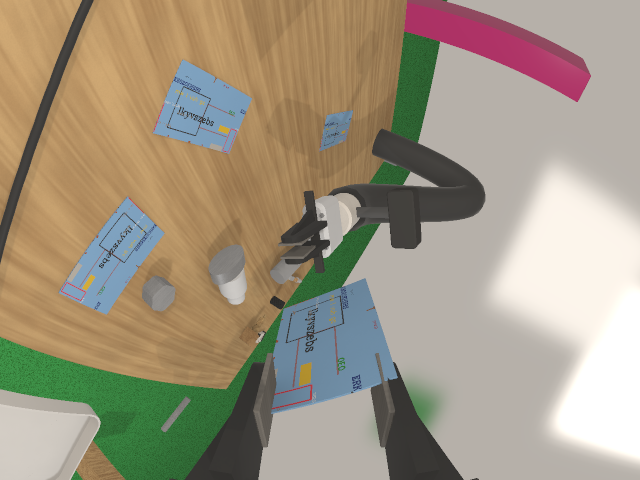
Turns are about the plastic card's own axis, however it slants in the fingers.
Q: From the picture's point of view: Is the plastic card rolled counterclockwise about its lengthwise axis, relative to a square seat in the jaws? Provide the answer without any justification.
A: Yes

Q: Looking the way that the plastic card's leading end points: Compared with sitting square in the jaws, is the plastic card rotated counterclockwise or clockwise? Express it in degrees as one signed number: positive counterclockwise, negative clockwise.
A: 23

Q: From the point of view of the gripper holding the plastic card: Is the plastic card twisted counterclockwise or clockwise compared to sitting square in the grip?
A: Counterclockwise

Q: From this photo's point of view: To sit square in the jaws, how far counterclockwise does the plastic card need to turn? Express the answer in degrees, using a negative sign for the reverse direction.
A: -23
